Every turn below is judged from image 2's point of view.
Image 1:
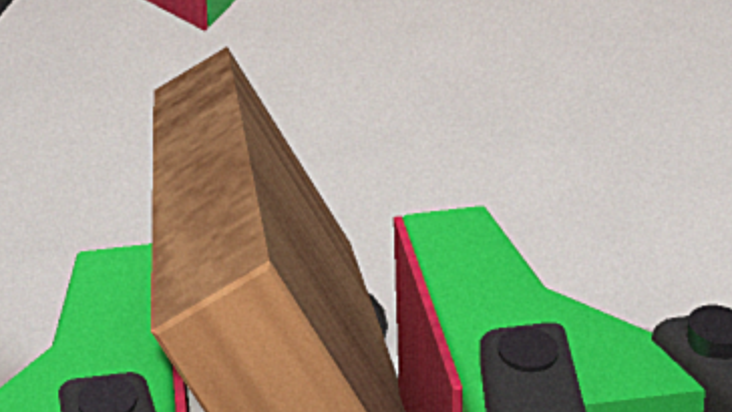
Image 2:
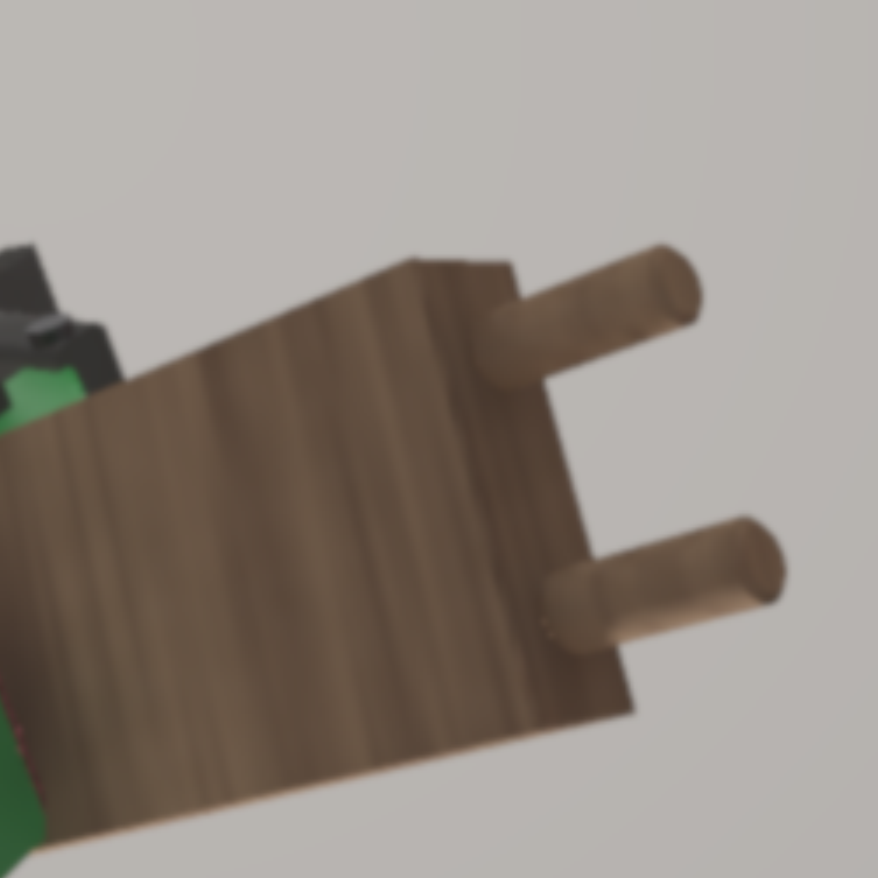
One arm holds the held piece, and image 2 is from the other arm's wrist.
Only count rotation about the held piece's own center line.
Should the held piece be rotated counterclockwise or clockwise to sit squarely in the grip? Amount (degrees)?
26° counterclockwise
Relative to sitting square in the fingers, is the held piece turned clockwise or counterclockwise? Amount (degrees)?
26° clockwise
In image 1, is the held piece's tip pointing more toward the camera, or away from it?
away
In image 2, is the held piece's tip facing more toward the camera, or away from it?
toward
